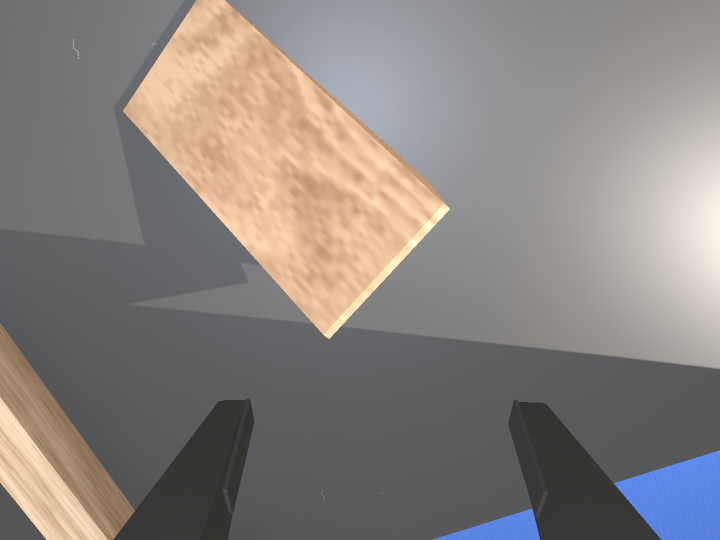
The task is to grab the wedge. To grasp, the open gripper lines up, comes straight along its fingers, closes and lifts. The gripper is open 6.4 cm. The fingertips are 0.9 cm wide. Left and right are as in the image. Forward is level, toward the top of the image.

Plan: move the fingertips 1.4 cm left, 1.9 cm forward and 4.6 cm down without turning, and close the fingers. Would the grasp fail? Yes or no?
Yes
